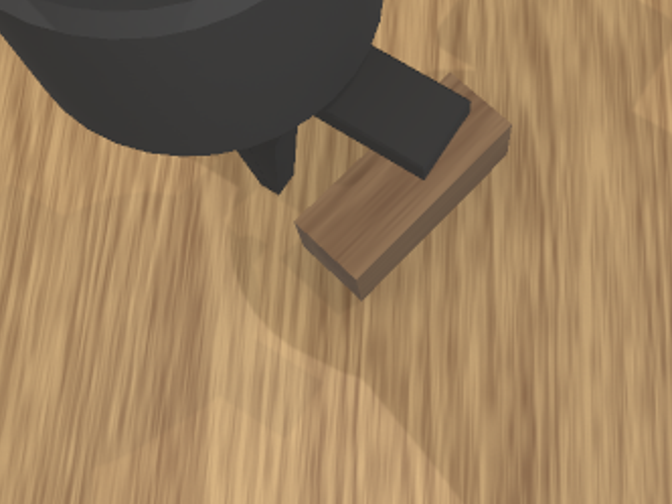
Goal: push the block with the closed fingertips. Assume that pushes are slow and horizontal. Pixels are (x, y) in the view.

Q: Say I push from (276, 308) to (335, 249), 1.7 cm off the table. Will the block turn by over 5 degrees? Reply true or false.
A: false
